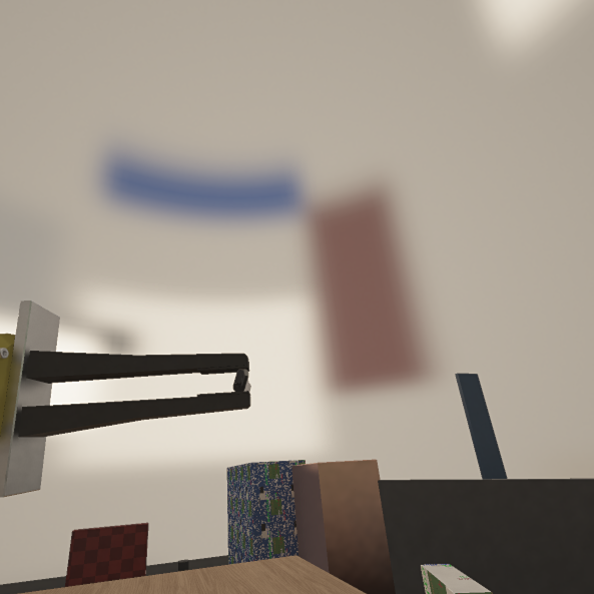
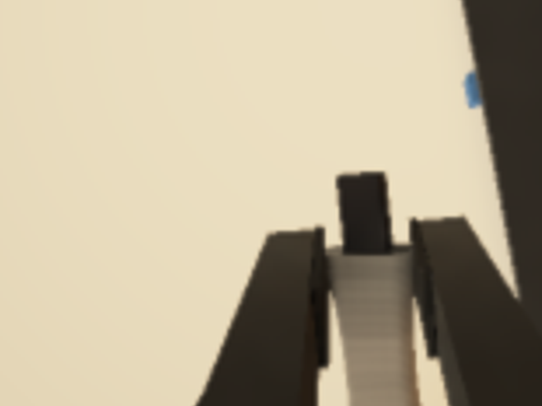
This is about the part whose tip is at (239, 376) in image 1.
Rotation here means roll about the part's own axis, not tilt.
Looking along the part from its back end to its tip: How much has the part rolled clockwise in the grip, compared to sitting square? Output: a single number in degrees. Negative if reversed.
-18
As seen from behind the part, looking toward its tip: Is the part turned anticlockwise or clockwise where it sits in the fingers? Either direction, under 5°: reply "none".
Anticlockwise
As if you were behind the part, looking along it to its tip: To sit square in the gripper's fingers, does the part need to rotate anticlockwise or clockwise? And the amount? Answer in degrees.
Clockwise, 18°
